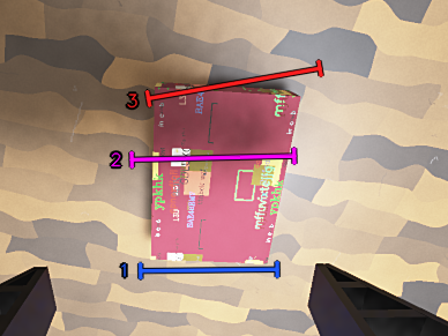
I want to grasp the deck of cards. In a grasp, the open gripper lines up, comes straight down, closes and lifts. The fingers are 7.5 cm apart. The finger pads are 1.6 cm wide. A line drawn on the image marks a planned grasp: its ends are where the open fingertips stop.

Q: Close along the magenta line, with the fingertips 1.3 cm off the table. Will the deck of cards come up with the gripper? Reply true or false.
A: true
